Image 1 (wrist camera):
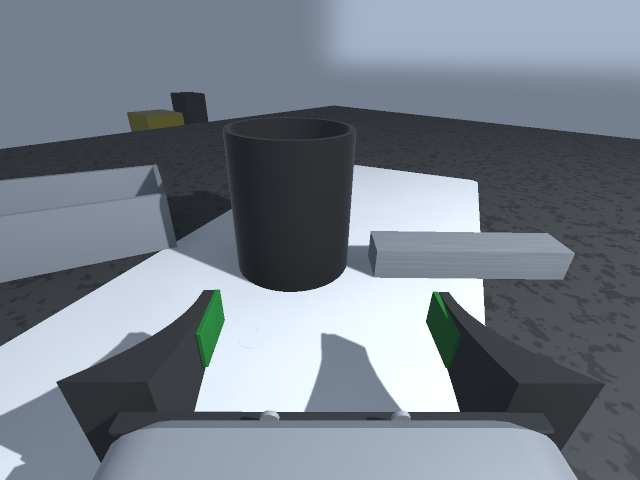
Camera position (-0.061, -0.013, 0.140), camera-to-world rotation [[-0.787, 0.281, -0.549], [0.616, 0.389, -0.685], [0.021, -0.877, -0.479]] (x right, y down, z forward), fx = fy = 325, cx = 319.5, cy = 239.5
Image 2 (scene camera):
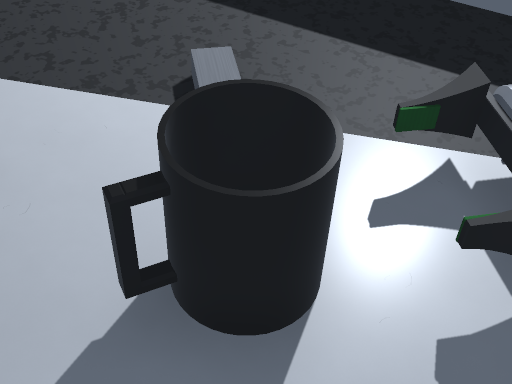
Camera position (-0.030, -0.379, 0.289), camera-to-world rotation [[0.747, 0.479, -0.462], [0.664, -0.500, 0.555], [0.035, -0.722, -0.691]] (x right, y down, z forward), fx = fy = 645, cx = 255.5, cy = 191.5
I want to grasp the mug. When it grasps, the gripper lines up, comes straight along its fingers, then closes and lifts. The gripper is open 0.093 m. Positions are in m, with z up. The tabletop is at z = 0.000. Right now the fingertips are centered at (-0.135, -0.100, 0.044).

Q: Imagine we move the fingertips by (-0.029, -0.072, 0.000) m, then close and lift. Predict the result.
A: It slips out as the fingers close.

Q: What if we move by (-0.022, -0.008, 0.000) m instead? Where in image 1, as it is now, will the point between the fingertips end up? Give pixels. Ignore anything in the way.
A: (350, 280)

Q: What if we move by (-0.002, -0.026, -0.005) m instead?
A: (297, 286)

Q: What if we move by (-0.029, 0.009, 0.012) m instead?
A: (387, 271)

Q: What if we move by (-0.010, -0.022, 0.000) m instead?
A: (315, 275)

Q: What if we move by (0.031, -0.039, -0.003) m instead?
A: (226, 294)

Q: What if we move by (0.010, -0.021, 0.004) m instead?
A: (282, 283)

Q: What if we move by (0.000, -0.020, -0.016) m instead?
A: (301, 309)

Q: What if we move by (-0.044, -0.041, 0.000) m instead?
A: (340, 241)
